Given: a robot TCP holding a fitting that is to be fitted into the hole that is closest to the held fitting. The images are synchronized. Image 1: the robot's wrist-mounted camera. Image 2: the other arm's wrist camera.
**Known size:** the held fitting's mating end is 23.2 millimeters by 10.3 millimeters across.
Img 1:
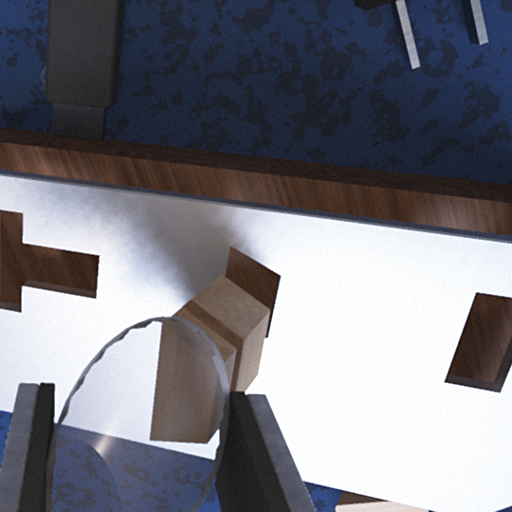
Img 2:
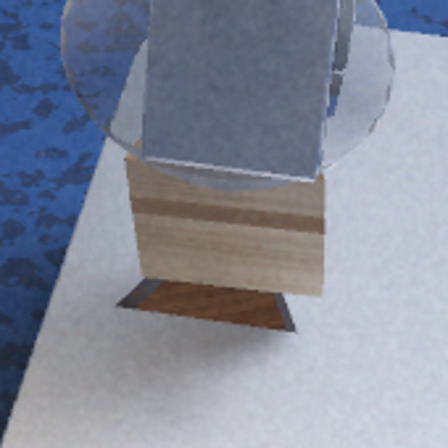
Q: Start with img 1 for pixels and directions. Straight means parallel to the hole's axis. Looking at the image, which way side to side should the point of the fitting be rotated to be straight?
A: Left
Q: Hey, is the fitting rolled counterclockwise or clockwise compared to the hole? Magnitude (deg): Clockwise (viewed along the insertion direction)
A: 1° counterclockwise
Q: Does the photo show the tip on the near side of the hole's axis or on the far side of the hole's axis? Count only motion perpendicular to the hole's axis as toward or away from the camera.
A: Far side
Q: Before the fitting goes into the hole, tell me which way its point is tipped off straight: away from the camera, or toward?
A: Away
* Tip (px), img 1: (240, 333)
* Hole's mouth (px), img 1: (247, 303)
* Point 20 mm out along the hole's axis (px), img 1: (246, 351)
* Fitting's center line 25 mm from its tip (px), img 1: (187, 391)
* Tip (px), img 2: (238, 253)
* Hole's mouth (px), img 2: (213, 291)
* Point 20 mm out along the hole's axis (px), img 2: (217, 168)
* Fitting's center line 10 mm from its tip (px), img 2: (235, 210)
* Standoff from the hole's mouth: 7.7 mm
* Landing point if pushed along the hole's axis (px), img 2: (236, 299)
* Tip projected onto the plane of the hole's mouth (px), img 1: (241, 315)
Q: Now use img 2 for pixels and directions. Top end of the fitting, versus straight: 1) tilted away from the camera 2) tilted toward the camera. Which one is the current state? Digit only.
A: 2
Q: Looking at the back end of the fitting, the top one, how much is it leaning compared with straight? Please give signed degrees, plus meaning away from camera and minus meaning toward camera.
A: -18°
